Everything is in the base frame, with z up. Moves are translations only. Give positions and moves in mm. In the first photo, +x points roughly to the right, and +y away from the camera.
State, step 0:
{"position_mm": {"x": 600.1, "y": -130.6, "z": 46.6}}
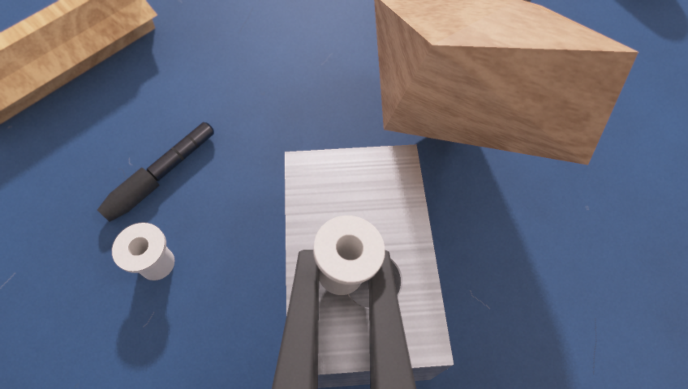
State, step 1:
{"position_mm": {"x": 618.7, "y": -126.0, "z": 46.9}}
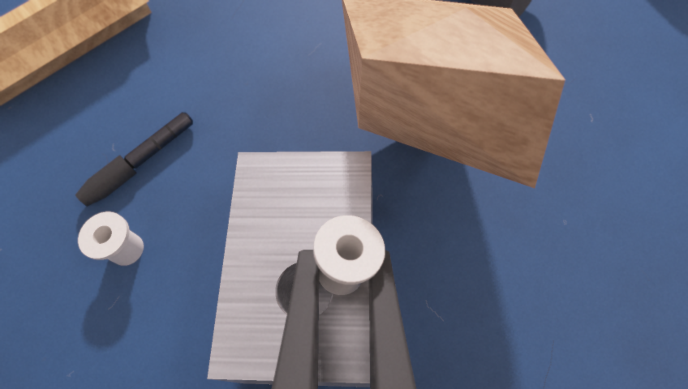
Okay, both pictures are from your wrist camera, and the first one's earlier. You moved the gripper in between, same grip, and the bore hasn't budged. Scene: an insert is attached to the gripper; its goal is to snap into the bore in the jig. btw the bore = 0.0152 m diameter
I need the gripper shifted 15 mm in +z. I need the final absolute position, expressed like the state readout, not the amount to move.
{"x": 618.7, "y": -126.0, "z": 61.9}
